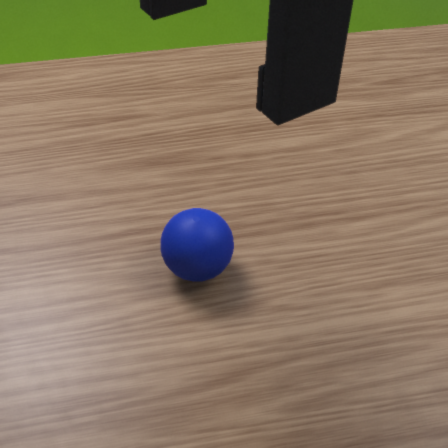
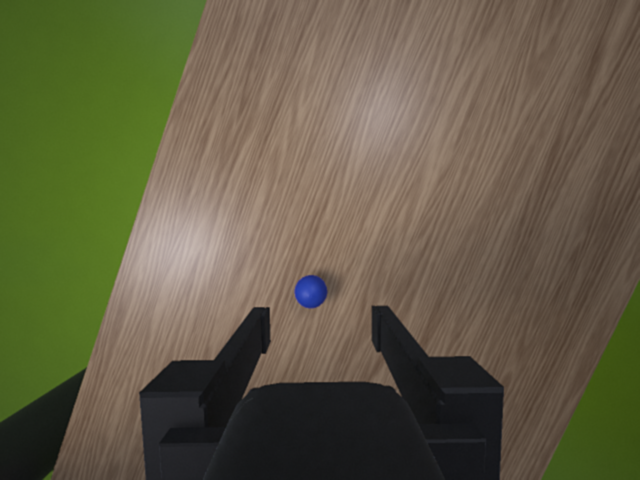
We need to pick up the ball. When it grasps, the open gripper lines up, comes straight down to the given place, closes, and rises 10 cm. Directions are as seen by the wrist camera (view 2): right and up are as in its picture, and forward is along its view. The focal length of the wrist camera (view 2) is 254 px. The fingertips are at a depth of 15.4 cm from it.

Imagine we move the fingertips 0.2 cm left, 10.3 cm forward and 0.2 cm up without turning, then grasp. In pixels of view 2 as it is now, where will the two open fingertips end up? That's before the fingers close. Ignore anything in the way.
[288, 288] and [349, 288]

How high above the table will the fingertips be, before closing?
1.0 cm

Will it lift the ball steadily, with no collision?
Yes
